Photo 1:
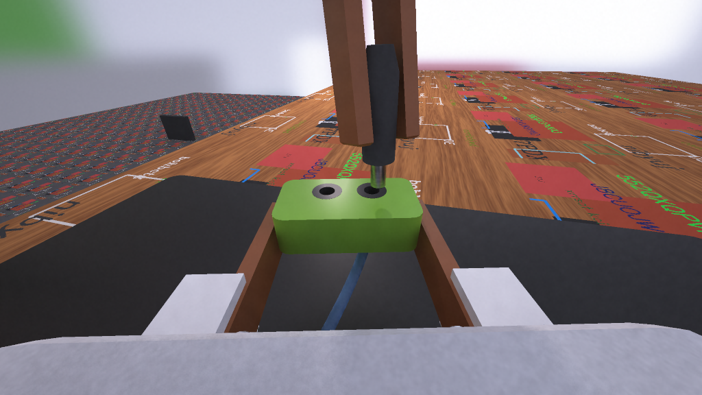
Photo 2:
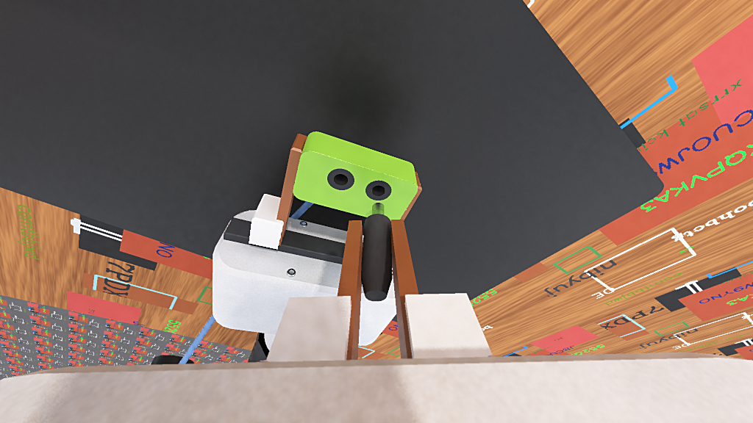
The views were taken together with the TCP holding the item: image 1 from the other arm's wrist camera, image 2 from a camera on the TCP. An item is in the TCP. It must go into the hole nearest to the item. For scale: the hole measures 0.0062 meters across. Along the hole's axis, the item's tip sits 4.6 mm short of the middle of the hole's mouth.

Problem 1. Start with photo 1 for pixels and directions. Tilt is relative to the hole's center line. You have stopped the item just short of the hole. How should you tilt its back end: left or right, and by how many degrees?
Right, 2°
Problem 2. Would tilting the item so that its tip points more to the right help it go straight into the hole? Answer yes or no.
no
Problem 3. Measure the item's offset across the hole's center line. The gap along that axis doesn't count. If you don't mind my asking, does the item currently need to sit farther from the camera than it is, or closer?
farther
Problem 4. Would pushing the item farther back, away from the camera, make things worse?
No
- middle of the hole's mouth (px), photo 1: [371, 190]
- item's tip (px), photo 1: [378, 186]
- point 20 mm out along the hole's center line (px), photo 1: [373, 141]
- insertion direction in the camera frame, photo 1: [0.01, 0.83, 0.55]
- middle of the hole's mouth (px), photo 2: [378, 190]
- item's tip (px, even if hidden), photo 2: [378, 205]
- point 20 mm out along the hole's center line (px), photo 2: [379, 223]
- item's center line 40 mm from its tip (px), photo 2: [376, 283]
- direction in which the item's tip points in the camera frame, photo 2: [0.02, -0.68, 0.73]
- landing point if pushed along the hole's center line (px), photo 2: [378, 199]
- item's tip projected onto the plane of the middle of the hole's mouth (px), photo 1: [377, 196]
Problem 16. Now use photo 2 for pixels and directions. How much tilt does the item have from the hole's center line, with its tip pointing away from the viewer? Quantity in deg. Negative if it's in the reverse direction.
1
